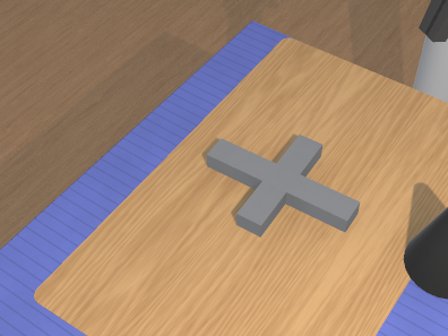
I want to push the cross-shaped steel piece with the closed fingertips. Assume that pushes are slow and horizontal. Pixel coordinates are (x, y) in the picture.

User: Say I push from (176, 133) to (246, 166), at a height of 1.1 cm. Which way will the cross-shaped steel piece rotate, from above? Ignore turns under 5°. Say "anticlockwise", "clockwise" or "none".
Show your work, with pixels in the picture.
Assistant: In the picture, it goes mostly right.
The center of mass is at (280, 183).
The push's line passes through the center of mass.
Pushing right, through the center of mass, slides it with almost no turn.
Answer: none
